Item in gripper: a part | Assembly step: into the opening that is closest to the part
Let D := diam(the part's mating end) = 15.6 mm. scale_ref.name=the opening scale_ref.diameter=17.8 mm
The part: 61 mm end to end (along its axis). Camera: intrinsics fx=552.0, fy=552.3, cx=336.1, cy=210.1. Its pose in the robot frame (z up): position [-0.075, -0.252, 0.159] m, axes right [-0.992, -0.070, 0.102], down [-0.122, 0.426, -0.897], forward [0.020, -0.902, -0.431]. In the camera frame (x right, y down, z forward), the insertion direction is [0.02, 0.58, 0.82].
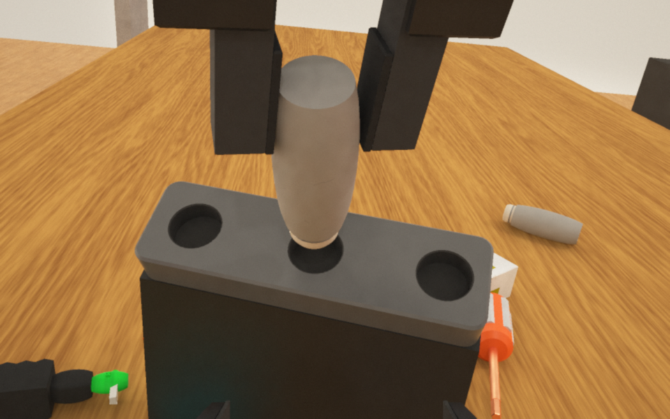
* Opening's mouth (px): [315, 249]
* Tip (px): [314, 230]
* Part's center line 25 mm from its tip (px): [314, 181]
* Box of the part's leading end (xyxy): [292, 213, 335, 248]
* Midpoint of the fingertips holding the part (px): [313, 137]
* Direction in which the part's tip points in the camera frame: [-0.04, 0.58, 0.81]
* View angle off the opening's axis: 31°
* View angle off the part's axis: 33°
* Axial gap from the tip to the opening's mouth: 11.2 mm
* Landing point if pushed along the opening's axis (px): [315, 249]
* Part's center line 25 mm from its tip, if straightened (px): [309, 181]
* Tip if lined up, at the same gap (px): [314, 230]
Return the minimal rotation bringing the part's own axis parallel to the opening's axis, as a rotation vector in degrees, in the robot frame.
[-1, 3, -2]
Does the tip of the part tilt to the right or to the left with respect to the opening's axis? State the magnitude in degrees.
Left, 3°
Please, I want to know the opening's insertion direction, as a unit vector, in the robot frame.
[-0.07, -0.49, -0.87]
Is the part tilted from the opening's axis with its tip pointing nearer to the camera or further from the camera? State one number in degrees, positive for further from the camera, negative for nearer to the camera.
0
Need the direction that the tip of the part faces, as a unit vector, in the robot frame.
[-0.01, -0.48, -0.88]
